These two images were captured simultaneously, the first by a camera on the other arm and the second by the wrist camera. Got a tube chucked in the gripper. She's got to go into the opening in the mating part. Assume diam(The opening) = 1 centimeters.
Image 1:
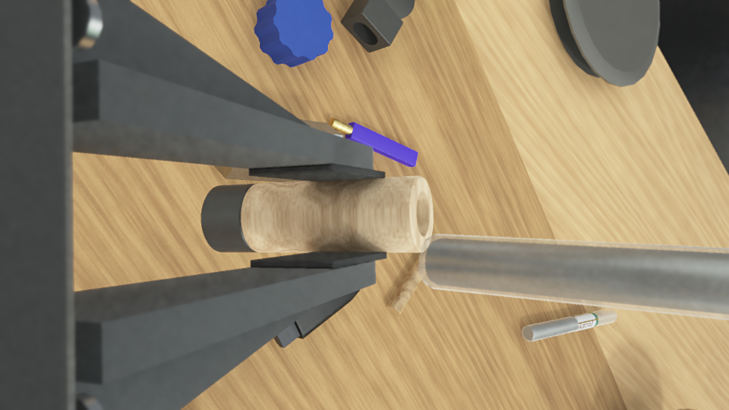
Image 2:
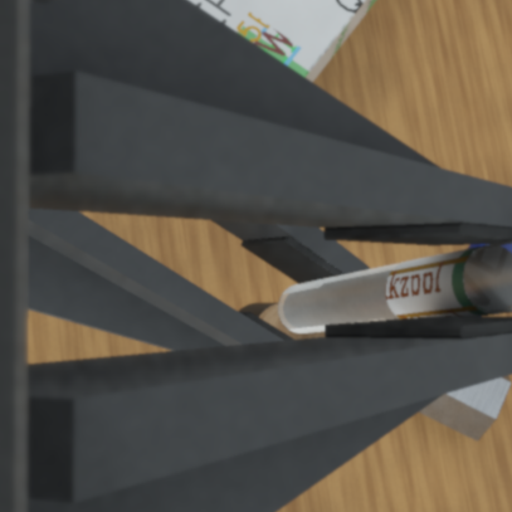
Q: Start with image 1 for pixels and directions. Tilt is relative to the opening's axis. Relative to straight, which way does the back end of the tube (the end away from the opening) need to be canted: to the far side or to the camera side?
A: Far side
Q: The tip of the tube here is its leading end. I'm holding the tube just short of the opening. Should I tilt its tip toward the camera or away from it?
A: Toward the camera.
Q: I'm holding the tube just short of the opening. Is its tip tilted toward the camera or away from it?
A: Away from the camera.
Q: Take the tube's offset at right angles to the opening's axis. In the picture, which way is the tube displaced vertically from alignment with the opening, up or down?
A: Down
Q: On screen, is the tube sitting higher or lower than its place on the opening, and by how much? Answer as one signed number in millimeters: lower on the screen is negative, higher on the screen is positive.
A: -8.9 mm
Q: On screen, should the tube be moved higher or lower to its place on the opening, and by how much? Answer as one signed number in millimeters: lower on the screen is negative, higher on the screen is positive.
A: +8.9 mm
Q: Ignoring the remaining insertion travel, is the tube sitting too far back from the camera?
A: No.
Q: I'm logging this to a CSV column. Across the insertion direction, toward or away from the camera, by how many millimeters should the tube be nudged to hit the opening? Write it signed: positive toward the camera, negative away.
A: -29.8
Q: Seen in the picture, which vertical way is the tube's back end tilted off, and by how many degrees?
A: Down, 3.0°
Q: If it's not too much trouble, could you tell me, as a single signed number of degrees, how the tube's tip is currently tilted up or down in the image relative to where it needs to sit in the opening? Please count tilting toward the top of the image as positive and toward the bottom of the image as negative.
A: +3.0°
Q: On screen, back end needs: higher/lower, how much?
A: Higher, 3.0°
